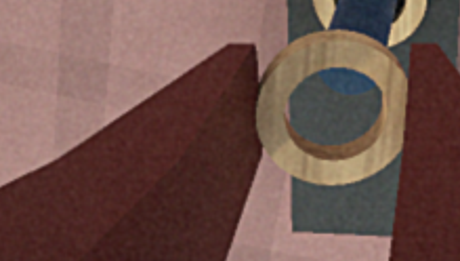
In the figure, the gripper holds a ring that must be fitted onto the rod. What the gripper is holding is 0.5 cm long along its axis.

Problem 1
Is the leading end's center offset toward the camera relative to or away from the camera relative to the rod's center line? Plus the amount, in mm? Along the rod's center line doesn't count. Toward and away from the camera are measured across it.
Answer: away, 1 mm
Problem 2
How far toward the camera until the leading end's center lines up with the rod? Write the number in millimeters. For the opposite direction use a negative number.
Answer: 1
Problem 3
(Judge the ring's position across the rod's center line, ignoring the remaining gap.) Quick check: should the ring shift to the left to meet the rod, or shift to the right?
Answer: It should shift to the right.
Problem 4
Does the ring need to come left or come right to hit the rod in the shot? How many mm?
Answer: Right, 1 mm
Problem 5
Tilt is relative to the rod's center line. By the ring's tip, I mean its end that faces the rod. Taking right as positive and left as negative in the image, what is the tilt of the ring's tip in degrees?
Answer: -11°
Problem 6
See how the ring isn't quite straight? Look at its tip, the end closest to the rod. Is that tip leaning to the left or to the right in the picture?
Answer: Left
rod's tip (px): [350, 64]
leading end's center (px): [333, 101]
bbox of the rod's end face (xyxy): [316, 33, 383, 94]
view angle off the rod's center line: 24 deg
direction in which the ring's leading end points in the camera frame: [-0.19, -0.32, 0.93]
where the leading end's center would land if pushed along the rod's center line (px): [344, 66]
